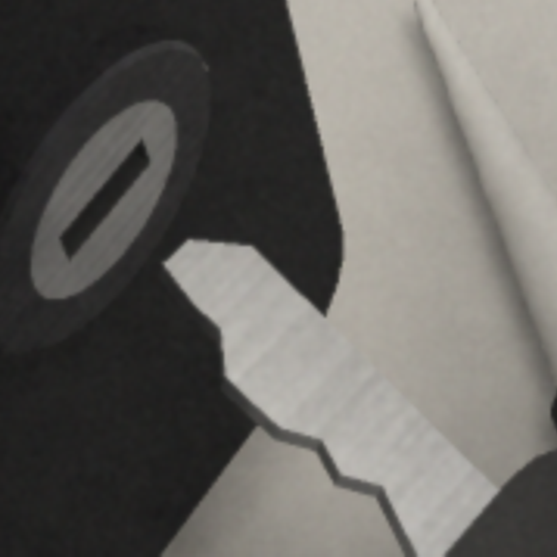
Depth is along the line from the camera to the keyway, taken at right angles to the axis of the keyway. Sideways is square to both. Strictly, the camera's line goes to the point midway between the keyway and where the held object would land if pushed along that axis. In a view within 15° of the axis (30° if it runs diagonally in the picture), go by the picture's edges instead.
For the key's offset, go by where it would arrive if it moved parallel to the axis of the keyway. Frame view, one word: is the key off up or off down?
down

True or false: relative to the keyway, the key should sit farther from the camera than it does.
False

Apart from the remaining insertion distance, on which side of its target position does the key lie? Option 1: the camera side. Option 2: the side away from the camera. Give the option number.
2

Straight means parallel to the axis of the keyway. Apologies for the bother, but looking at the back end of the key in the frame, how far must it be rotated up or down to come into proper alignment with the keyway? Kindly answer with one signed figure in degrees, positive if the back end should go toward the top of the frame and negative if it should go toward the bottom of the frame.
+12°

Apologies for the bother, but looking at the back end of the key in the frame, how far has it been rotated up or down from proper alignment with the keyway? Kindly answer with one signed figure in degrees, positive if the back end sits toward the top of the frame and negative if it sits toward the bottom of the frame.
-12°

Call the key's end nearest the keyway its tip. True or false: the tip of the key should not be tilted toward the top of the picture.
True

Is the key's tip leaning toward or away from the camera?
It's leaning toward the camera.

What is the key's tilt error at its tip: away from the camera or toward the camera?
The tip is off by 15° toward the camera.

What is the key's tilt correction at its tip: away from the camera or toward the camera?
The tip needs 15° away from the camera.
